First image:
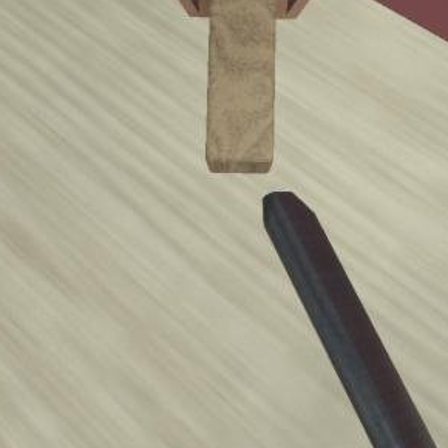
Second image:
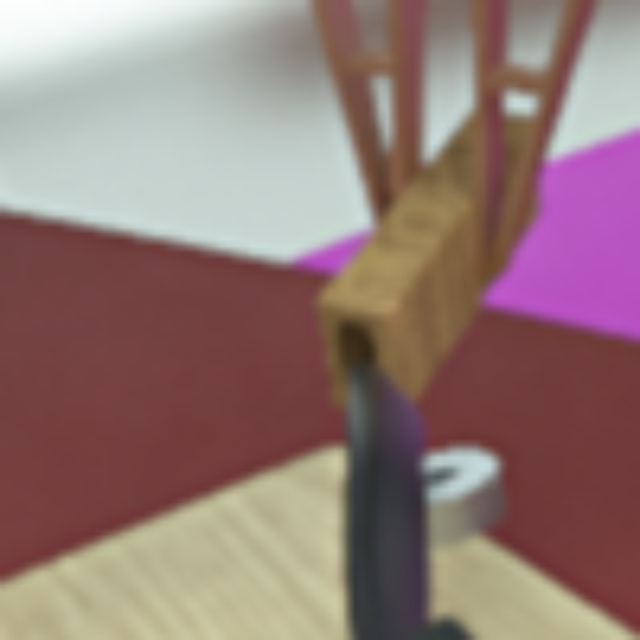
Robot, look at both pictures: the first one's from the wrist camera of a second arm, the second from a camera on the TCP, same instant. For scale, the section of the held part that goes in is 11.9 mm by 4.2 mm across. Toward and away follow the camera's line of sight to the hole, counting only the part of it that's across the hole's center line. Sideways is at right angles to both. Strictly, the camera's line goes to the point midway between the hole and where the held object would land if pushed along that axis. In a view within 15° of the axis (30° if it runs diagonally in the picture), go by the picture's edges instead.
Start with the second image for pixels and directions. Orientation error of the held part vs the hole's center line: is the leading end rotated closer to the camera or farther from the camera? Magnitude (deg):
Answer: 26° farther
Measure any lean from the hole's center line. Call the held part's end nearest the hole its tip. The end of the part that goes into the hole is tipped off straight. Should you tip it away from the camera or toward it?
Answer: toward
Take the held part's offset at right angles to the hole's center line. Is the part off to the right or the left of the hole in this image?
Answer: The right
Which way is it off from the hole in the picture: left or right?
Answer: Right
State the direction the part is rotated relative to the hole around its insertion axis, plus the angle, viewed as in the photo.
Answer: counterclockwise, 34°
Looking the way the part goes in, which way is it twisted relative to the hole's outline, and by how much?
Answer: Counterclockwise, 34°
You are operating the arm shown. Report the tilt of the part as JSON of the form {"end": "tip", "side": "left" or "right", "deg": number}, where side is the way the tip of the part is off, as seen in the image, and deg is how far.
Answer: {"end": "tip", "side": "left", "deg": 14}
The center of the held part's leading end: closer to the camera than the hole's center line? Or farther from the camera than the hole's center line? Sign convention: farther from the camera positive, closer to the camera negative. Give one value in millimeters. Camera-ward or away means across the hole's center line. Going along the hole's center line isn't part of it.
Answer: -3.8
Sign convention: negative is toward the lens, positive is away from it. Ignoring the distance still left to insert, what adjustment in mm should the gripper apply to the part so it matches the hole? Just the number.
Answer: 3.8
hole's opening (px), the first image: x=239, y=167
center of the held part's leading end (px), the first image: x=277, y=195
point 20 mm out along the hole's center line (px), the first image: x=236, y=304
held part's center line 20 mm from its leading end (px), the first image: x=340, y=319
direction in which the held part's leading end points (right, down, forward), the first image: [-0.42, -0.83, 0.37]
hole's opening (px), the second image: x=359, y=363
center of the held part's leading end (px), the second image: x=386, y=388
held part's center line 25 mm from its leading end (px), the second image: x=387, y=493
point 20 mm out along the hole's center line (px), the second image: x=283, y=468
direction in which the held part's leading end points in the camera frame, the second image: [0.00, -0.55, 0.84]
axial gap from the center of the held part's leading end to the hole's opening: 4.1 mm
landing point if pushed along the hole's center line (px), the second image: x=401, y=367
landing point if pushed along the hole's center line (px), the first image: x=278, y=168
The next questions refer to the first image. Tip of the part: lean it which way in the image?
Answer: Right
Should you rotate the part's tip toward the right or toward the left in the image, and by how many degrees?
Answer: Toward the right, 27°
